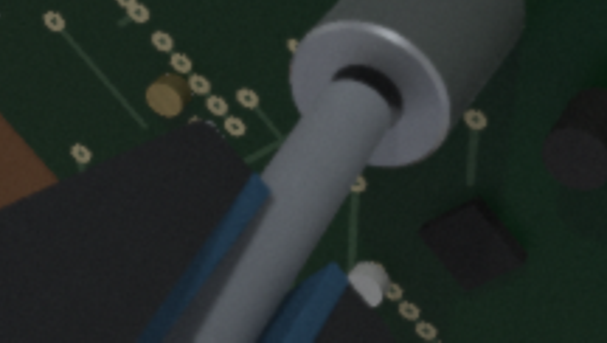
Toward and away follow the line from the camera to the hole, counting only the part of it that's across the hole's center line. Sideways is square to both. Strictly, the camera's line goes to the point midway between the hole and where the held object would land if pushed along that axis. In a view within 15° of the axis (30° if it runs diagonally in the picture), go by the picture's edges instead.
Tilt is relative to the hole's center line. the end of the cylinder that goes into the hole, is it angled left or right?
left

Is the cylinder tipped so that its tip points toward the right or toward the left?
Its tip points toward the left.

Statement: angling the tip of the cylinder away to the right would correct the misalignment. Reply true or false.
true
